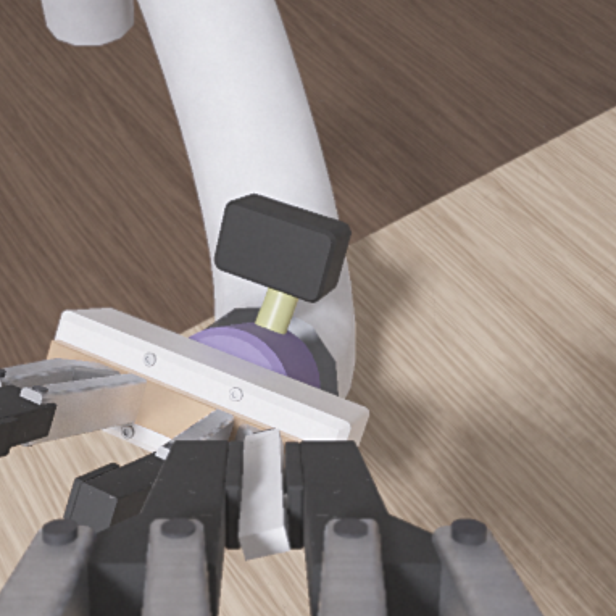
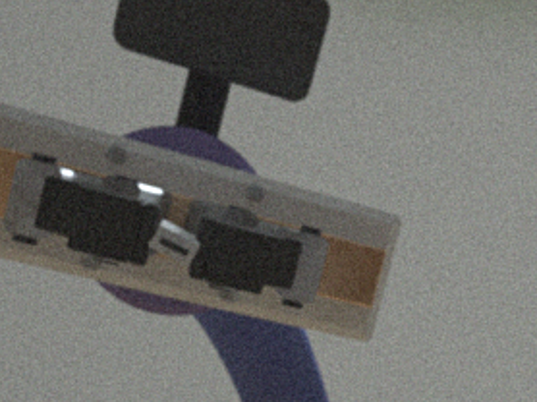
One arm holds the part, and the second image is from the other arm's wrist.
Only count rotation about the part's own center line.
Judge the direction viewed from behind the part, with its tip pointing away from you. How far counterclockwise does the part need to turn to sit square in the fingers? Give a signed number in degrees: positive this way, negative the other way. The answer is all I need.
-14
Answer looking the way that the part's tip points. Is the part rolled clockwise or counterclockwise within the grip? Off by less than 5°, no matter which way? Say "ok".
Counterclockwise
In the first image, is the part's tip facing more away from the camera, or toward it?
Away
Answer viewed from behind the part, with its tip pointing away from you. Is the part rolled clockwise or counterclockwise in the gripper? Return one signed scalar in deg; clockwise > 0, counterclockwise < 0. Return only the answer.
-14
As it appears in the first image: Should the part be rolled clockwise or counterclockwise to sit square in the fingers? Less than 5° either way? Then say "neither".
Clockwise
